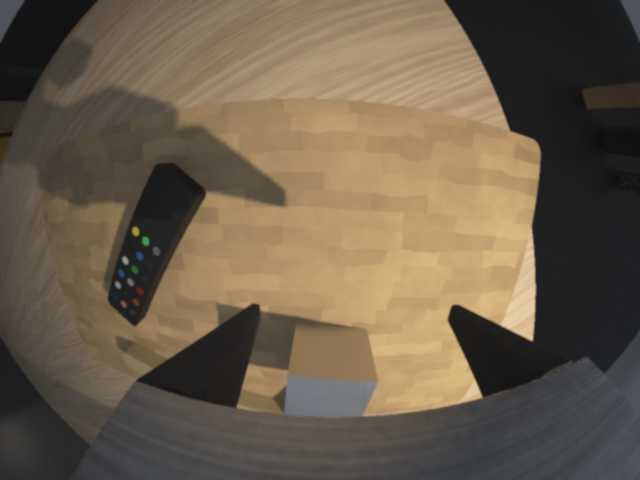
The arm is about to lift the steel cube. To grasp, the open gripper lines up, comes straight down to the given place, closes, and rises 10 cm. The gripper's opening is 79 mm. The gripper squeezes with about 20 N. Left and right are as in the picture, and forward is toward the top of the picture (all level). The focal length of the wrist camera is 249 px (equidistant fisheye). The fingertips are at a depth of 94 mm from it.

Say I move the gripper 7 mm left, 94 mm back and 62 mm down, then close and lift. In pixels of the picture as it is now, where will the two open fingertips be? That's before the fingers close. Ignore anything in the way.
(284, 364) and (381, 365)

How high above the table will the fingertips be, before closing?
19 mm

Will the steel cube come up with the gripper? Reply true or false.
true
